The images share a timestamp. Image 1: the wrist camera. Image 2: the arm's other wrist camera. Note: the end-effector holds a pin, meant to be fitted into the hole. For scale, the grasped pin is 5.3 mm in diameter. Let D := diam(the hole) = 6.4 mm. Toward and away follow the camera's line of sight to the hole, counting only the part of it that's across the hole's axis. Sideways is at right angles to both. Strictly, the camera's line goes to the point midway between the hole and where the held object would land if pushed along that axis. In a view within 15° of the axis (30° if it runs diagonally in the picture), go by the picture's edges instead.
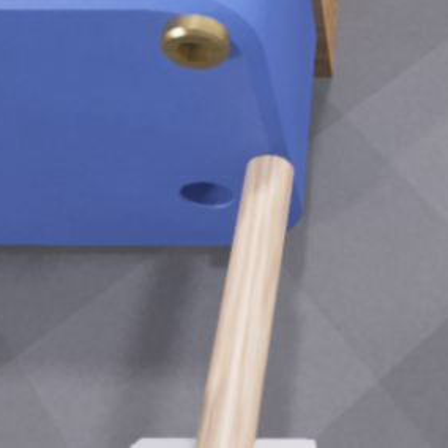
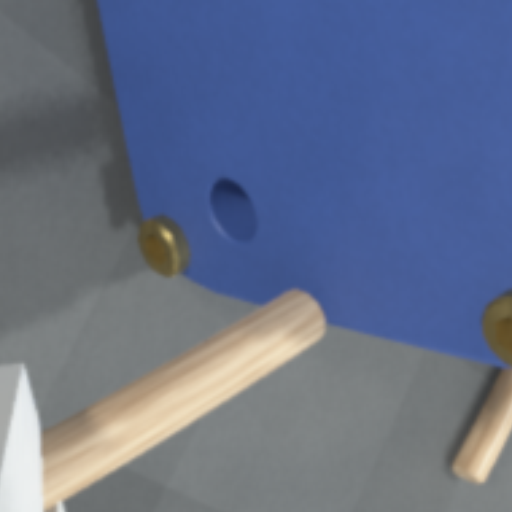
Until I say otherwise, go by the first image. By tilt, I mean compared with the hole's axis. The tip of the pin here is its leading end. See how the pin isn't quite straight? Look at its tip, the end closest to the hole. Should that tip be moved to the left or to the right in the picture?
Left
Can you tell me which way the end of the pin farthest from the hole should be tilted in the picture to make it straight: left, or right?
Right
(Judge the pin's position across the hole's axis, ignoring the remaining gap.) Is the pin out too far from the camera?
No
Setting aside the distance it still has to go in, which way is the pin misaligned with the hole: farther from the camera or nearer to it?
Nearer
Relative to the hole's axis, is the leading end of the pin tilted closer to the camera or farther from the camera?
Farther
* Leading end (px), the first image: (271, 165)
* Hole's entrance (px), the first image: (207, 195)
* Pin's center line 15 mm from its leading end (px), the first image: (250, 289)
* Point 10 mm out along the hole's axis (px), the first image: (195, 275)
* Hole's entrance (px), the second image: (231, 211)
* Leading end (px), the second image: (305, 314)
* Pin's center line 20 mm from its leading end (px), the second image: (147, 411)
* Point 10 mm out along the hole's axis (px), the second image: (148, 250)
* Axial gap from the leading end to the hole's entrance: 0 mm
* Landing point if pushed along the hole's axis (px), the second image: (308, 312)
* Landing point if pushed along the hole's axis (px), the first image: (271, 163)
